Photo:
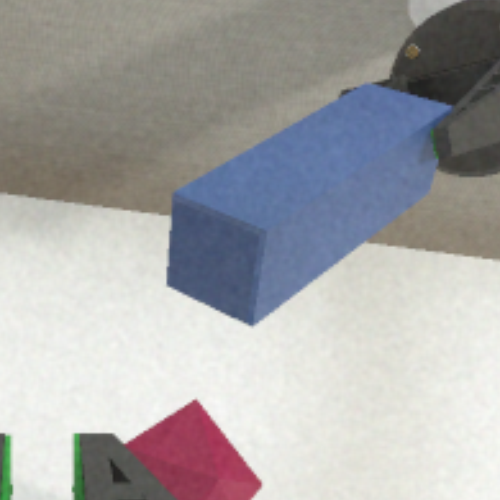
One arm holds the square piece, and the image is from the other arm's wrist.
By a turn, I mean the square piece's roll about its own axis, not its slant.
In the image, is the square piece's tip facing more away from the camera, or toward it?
Toward
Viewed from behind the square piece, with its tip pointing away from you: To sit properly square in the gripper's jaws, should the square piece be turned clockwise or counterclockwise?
Clockwise
